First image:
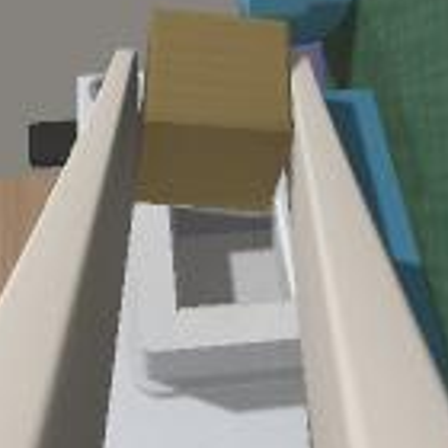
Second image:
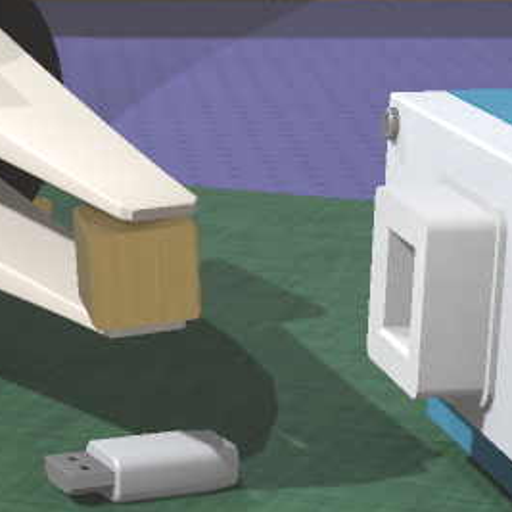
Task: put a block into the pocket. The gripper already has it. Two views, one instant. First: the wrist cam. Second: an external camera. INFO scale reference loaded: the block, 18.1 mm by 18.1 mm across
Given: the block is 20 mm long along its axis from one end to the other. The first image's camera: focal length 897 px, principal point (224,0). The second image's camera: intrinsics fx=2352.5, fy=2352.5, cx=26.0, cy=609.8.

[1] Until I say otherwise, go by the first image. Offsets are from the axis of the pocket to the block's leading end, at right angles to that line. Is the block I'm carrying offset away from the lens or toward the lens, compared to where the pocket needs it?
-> It's offset toward the lens.

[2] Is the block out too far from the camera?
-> No

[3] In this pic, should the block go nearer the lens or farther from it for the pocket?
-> Farther

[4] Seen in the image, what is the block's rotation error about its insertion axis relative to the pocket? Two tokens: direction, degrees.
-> clockwise 6

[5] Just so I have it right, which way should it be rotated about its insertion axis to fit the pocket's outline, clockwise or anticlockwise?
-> Anticlockwise

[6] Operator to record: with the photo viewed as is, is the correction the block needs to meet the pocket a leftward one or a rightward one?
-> Rightward

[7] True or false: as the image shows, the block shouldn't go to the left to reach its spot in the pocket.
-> True

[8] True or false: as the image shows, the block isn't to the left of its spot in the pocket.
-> False

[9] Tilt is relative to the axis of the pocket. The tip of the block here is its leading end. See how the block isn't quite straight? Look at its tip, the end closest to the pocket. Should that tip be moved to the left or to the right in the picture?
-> Right

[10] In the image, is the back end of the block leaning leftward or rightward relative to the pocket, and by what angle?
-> Rightward, 5°

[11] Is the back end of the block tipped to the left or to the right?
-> right
